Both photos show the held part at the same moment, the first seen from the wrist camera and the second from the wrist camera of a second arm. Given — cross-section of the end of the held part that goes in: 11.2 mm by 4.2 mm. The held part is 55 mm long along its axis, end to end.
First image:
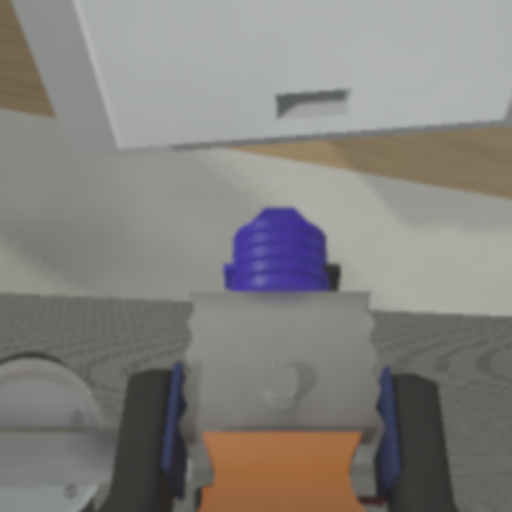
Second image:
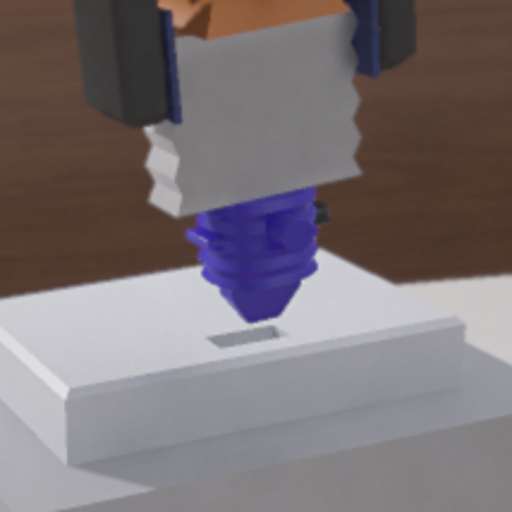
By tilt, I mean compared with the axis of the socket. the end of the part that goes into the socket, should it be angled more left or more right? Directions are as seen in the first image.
left

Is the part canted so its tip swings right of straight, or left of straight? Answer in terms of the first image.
Right

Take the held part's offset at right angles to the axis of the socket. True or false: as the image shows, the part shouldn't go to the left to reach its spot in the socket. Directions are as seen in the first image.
True

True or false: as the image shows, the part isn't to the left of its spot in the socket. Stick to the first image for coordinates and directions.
False

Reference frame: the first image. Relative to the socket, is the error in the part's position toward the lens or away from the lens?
Away from the lens
